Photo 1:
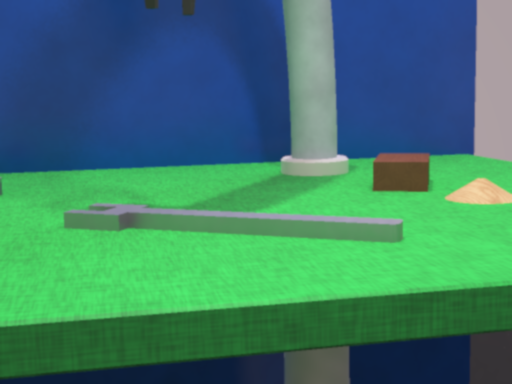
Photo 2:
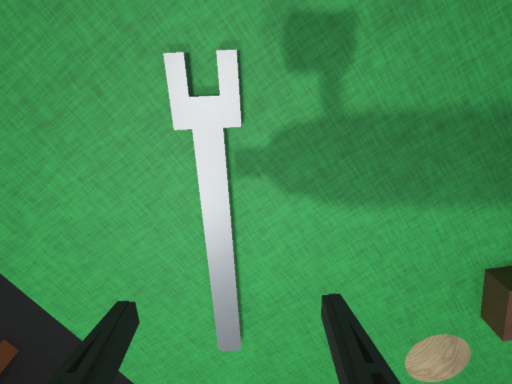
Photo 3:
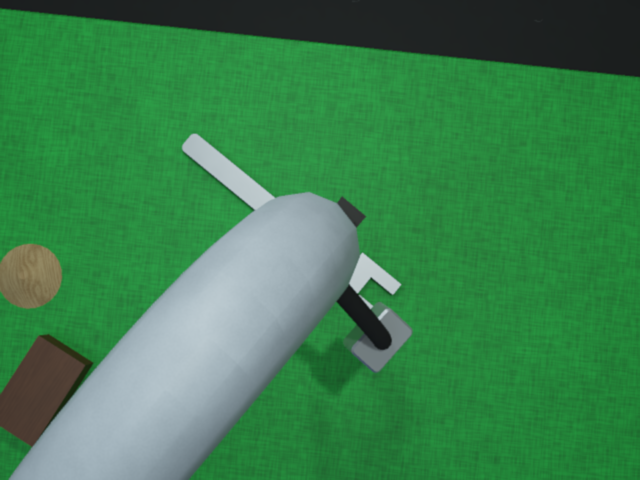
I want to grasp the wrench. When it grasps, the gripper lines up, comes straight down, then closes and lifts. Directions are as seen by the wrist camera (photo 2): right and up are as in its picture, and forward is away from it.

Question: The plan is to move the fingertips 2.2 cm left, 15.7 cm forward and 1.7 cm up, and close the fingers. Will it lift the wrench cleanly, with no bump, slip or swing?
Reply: No.
